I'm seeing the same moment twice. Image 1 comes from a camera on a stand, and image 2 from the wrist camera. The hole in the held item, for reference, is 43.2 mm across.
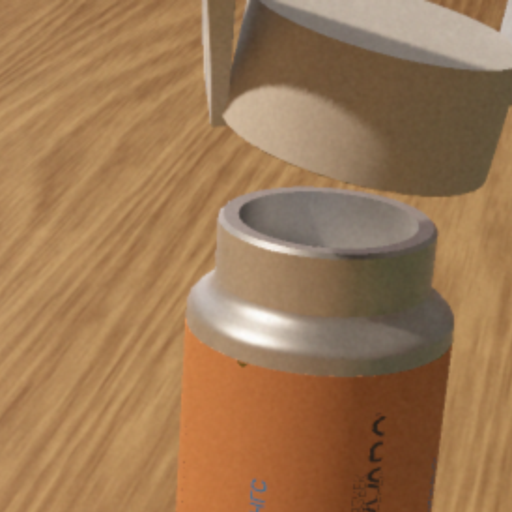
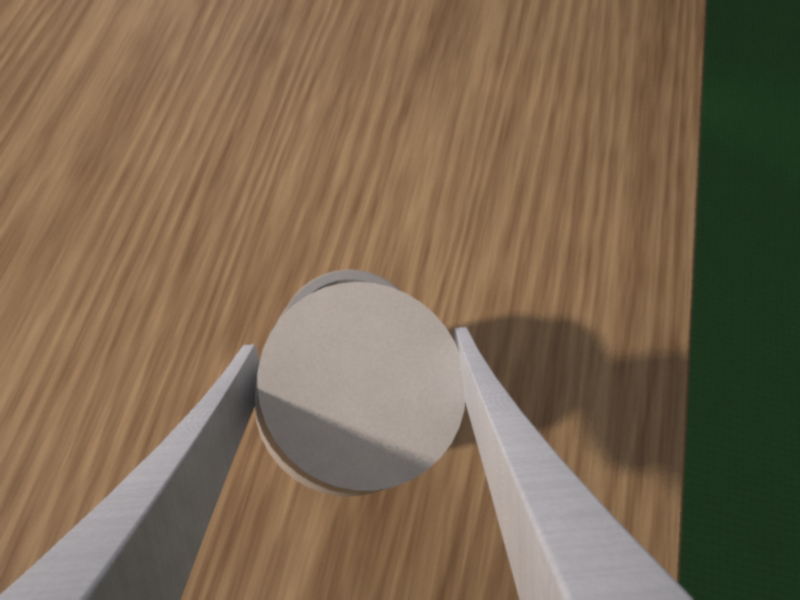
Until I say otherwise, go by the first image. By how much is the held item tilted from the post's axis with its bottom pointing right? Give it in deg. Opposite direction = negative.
-10
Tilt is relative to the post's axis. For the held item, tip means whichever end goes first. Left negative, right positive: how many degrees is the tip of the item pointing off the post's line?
-10°
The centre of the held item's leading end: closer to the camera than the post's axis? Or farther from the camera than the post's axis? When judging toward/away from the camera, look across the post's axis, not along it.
Closer
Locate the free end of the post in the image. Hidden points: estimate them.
[328, 218]
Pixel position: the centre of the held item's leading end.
[354, 143]
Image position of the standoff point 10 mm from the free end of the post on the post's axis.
[333, 167]
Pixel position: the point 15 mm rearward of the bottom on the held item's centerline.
[377, 57]
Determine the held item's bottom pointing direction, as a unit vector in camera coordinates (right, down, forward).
[-0.23, 0.84, 0.49]
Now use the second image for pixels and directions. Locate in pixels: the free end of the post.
[350, 331]
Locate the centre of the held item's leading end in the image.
[349, 399]
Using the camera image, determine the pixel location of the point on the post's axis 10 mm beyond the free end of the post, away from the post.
[350, 319]
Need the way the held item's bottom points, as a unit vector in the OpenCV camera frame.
[-0.24, 0.34, 0.91]
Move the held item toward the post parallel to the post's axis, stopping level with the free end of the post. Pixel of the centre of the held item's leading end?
[349, 418]
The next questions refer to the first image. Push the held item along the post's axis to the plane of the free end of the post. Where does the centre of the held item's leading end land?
[343, 265]
